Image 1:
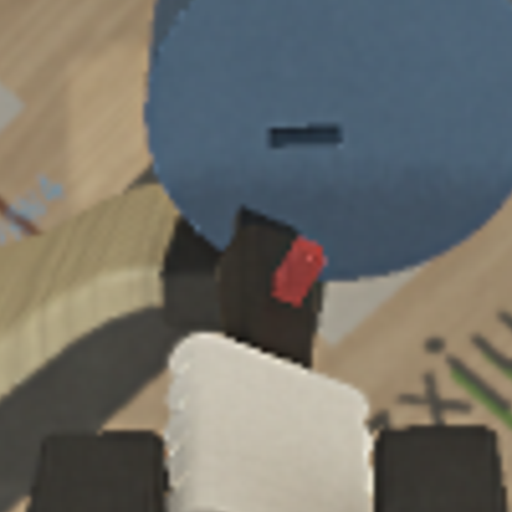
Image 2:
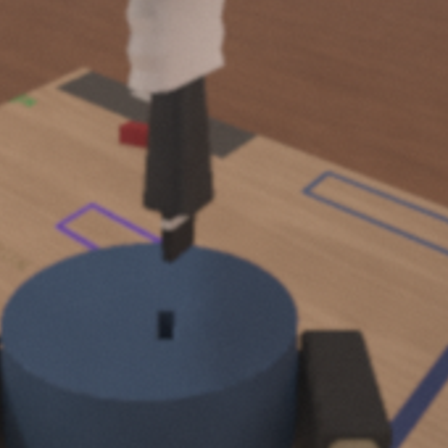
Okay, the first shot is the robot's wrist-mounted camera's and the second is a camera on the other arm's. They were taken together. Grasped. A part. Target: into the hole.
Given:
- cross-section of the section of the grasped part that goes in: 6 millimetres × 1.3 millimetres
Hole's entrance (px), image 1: (304, 137)
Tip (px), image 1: (266, 222)
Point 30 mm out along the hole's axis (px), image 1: (323, 337)
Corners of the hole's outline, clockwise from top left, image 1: (268, 129), (339, 126), (339, 145), (268, 149)
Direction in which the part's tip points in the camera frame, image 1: [-0.07, -0.38, 0.92]
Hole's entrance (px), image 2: (166, 323)
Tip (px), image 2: (178, 252)
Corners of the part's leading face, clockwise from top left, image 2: (161, 261), (186, 241), (195, 243), (171, 264)
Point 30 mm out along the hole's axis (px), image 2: (165, 92)
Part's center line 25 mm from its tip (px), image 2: (178, 47)
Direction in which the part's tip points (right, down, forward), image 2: [0.00, 0.98, 0.19]
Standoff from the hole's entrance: 11.5 mm
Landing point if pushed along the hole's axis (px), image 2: (179, 340)
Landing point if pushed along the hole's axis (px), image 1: (263, 154)

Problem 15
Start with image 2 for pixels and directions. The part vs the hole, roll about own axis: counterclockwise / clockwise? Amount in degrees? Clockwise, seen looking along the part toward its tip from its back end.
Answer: Clockwise, 28 deg

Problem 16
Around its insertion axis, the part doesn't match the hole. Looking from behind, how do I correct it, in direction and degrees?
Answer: Counter-clockwise by 28°

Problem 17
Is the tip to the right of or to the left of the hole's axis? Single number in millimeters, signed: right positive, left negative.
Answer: 1.6

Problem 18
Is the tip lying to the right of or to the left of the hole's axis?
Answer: Right

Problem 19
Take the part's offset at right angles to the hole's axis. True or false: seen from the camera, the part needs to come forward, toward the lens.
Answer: False

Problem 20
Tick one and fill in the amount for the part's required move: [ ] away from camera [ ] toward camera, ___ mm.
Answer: Away from camera, 4.0 mm

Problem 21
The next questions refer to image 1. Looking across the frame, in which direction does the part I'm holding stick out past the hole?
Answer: To the left.

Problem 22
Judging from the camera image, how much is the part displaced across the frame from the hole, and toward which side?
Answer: 4.0 mm toward the left

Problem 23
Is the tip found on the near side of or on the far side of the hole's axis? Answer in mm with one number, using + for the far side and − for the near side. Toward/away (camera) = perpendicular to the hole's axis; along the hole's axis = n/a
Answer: 1.5

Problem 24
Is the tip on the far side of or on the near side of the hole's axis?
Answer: Far side
